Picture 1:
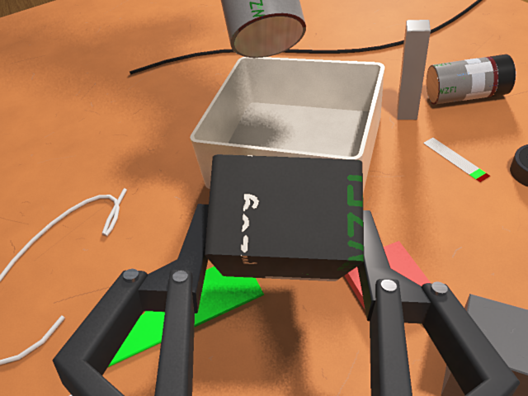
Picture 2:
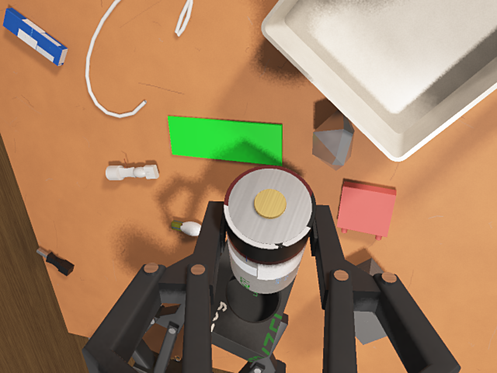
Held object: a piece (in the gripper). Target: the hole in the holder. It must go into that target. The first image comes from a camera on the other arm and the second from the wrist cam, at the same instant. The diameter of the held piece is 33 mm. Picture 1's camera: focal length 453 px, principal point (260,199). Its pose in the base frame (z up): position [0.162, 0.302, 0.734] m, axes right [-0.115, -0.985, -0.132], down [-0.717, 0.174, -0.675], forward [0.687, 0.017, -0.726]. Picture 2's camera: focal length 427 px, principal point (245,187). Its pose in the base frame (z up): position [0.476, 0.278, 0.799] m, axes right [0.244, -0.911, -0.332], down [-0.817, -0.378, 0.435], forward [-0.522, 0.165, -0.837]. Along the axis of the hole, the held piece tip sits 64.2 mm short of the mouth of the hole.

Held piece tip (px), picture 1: (268,38)
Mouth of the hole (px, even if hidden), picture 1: (292,186)
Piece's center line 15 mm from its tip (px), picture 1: (261,6)
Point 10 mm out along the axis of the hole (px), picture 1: (293,162)
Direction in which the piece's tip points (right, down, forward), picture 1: [0.21, 0.96, -0.19]
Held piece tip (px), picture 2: (264,259)
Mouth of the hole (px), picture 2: (253,293)
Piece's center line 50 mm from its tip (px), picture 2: (268,217)
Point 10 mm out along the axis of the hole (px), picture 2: (258,289)
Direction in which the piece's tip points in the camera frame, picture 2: [0.01, 0.47, 0.88]
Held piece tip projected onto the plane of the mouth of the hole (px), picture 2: (233,290)
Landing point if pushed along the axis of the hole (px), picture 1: (261,181)
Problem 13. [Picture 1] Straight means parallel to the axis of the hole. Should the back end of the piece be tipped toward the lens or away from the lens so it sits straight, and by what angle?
Away from the lens, 5°
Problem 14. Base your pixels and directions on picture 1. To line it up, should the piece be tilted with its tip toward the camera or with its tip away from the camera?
Tilt it 5° with its tip toward the camera.
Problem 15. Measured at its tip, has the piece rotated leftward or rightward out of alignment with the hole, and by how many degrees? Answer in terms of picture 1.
Rightward, 14°
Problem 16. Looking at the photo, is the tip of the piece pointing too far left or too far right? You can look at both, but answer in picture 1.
It's pointing too far right.
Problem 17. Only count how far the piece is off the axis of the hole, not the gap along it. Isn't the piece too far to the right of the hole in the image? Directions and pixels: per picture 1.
No
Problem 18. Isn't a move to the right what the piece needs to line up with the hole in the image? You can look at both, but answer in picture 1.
Yes
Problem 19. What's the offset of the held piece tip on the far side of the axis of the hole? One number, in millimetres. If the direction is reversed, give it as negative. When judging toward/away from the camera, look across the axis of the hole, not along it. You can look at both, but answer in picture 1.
-4.2
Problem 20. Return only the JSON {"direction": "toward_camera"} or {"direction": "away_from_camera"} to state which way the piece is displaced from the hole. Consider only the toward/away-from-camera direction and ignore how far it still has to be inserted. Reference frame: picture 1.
{"direction": "toward_camera"}
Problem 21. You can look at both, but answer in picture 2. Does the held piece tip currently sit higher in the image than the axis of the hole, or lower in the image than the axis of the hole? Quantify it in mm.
Higher, 0.7 mm
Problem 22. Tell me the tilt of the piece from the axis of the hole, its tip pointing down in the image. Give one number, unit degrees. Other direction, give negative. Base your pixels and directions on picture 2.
1
